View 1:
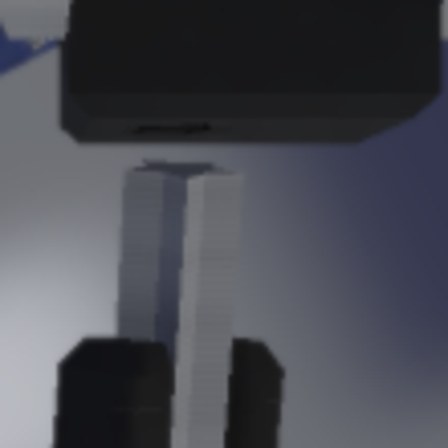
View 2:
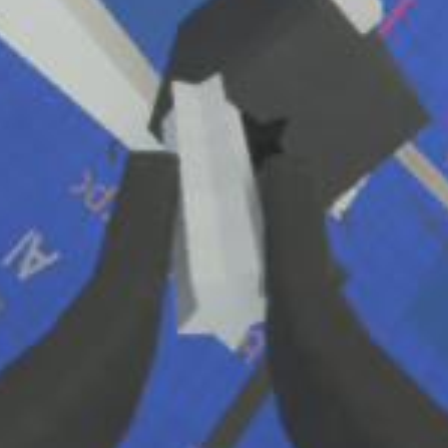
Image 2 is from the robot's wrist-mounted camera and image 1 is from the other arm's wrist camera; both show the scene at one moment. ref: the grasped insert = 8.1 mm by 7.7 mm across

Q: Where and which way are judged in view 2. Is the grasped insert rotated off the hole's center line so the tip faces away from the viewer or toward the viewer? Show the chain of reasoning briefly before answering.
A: If it were straight, the grasped insert would be seen about 21° from end-on
It's seen about 32° from end-on
Its back end leans 32 - 21 = 11° away from the viewer, so its tip points toward the viewer
Final answer: toward
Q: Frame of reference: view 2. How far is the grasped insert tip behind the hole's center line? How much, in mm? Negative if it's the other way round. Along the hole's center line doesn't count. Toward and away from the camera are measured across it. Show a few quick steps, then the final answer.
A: View 2: tip at (199, 105), hole at (254, 145)
View 1: tip at (182, 168), hole at (176, 130)
Let g be the gap along the axis, d the offset away from view 2's camera, and s the offset to the right in view 2
s ≈ -6.2 mm
In view 2 it looks -4.5 mm out along the axis: 0.39 g + 0.92 d + 0.08 s = -4.5
In view 1 it looks 2.6 mm out along the axis: 0.99 g + 0.07 d + 0.08 s = 2.6
Solving: g = 3.5 mm, d = -5.9 mm
Final answer: -5.9
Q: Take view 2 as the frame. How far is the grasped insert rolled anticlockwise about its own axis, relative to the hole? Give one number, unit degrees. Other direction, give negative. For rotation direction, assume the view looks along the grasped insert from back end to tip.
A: 19
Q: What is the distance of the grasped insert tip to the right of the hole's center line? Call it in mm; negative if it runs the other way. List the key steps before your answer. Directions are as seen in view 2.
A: Tip at (199, 105), hole at (254, 145)
Gap along the axis ≈ 3.5 mm
Pushed straight in, it lands at (201, 93)
Its miss has a component of 55.9 px to the left
Scale that way ≈ 8.97 px/mm
Offset = 55.9 / 8.97 = 6.2 mm
Final answer: -6.2
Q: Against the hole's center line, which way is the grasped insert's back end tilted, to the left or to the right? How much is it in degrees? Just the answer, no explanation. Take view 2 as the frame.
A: 8 deg right
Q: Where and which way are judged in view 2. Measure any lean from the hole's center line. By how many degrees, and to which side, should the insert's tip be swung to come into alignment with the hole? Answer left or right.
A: 8 degrees, right
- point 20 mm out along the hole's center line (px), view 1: (175, 402)
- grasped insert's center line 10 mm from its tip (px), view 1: (173, 310)
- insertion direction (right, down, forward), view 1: [0.00, -1.00, -0.04]
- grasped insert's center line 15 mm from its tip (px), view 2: (212, 195)
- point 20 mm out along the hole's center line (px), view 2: (258, 239)
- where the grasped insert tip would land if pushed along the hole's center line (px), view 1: (182, 117)
